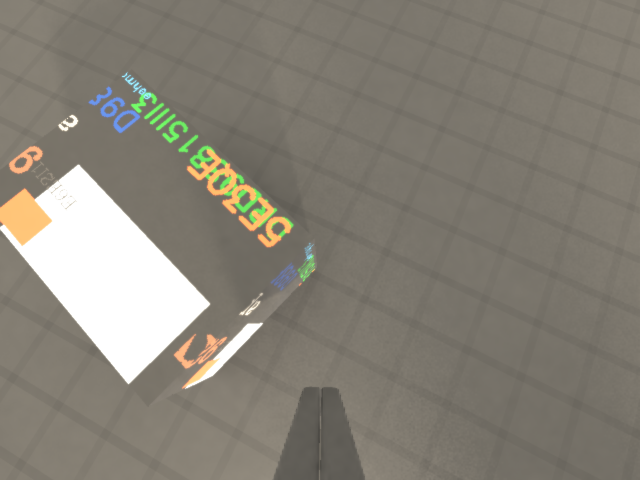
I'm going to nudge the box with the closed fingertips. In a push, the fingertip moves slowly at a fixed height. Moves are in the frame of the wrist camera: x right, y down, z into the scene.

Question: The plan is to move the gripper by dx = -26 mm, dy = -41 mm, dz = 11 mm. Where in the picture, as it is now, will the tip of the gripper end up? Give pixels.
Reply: (243, 255)

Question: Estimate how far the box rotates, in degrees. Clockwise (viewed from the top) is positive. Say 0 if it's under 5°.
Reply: -9

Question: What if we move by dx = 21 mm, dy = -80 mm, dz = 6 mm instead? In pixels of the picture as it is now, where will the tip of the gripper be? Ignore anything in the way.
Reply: (384, 134)

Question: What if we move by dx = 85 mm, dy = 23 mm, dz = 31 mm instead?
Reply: (533, 413)

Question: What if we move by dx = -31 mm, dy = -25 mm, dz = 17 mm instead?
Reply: (234, 300)

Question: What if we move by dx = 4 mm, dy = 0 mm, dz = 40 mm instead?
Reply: (330, 348)
